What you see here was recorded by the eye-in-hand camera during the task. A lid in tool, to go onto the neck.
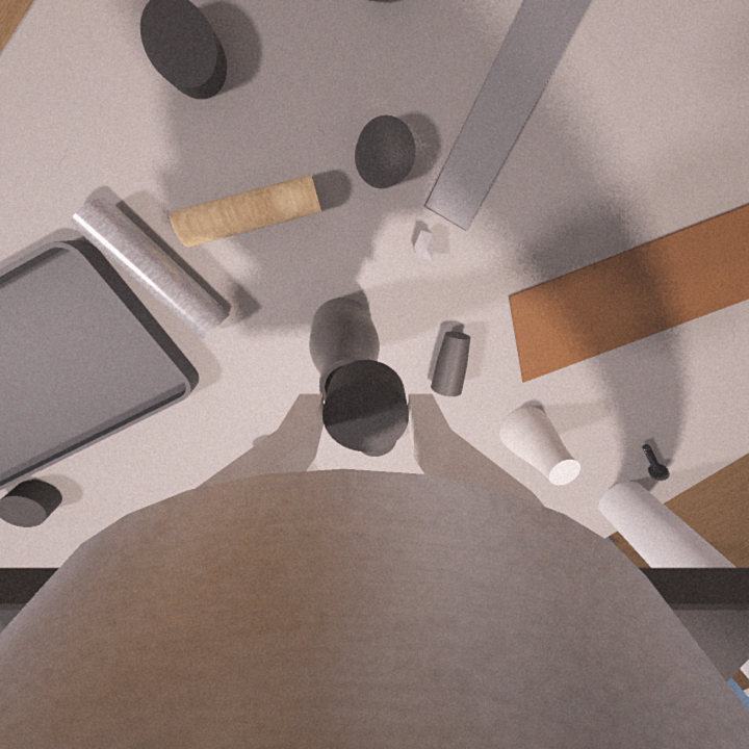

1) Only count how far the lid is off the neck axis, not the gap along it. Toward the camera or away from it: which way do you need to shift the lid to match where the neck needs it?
Away

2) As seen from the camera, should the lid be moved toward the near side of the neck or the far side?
far

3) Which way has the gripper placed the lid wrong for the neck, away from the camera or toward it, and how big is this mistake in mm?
Toward the camera, 2.4 mm.

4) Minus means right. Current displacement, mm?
-6.0 mm

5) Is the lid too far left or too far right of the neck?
right

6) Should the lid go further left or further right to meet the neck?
left

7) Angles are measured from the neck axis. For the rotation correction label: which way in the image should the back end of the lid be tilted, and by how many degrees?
Right, 6.9°

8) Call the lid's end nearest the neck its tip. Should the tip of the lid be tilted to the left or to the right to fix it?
The tip should be tilted to the left.

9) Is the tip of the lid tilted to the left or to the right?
The tip is tilted to the right.
